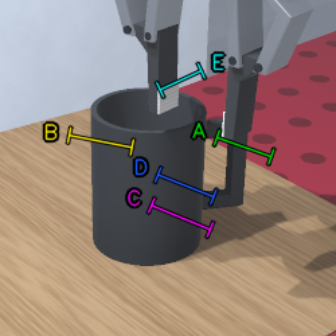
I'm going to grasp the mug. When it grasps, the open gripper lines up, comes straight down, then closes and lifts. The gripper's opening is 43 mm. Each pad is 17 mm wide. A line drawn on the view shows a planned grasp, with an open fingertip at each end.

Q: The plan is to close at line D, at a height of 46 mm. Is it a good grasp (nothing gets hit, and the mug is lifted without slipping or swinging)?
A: Yes.
